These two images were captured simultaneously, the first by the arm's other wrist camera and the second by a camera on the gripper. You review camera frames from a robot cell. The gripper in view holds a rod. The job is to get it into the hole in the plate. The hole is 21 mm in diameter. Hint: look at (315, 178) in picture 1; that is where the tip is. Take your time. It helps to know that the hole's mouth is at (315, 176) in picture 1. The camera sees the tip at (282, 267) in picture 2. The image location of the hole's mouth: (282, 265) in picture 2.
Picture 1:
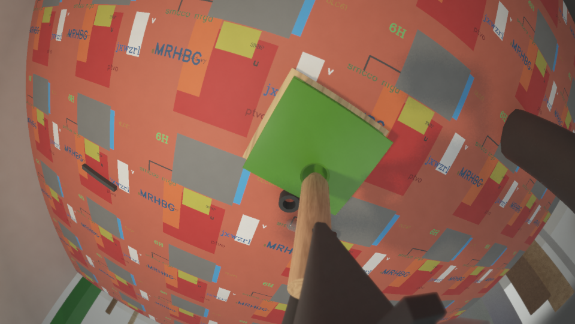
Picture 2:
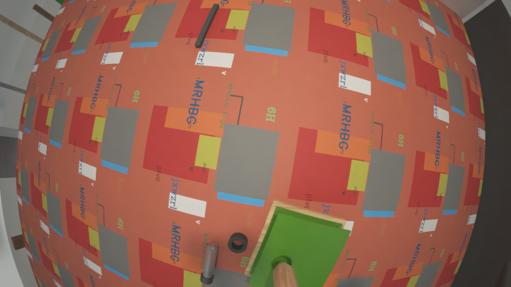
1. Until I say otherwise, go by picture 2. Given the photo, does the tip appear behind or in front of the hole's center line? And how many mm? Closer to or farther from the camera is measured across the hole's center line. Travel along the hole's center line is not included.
0.1 mm in front
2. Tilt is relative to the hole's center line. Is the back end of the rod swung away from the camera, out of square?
No
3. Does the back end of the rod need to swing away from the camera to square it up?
Yes
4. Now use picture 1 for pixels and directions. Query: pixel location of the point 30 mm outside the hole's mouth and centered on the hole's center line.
(317, 196)
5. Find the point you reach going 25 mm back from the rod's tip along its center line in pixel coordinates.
(314, 196)
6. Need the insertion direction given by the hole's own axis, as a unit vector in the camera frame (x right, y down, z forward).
[0.06, -0.40, 0.92]
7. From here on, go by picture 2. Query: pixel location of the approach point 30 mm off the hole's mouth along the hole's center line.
(285, 281)
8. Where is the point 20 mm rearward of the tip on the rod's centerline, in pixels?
(284, 276)
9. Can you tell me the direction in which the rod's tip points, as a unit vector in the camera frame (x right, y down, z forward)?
[0.05, 0.14, 0.99]
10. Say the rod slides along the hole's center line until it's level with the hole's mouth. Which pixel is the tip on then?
(282, 264)
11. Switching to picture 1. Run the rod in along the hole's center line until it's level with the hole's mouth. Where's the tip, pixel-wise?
(314, 176)
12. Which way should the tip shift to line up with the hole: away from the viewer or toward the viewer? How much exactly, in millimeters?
0.0 mm
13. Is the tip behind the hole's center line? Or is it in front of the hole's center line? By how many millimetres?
0.0 mm
